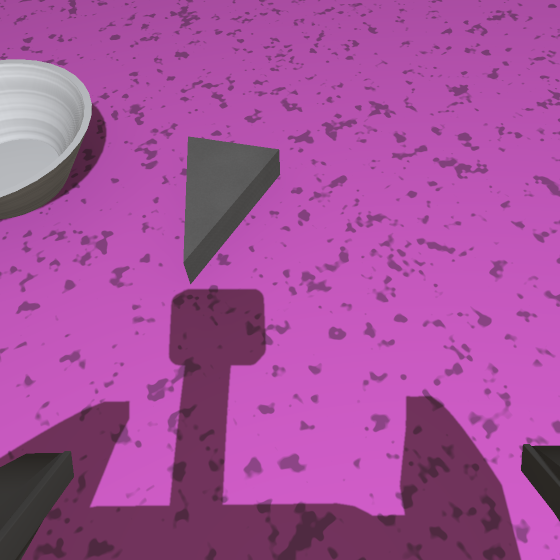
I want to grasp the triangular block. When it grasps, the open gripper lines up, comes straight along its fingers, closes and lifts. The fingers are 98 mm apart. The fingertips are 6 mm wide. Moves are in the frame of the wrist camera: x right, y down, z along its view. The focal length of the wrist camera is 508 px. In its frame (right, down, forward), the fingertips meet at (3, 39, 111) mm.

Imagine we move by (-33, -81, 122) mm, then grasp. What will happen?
It slips out as the fingers close.

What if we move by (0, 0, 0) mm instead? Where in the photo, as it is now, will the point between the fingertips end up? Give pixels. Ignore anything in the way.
(295, 461)

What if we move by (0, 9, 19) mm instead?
(292, 467)

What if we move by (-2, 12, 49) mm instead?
(284, 442)

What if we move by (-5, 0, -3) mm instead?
(273, 464)

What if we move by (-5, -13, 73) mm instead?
(275, 351)

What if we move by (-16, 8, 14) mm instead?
(228, 471)

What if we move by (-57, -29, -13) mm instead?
(3, 331)
